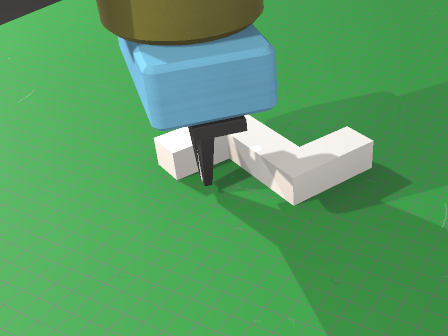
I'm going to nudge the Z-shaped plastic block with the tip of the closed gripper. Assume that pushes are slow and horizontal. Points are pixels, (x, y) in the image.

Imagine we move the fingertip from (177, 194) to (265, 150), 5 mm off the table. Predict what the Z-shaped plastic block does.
It slides, and turns clockwise by about 20° (seen from above).
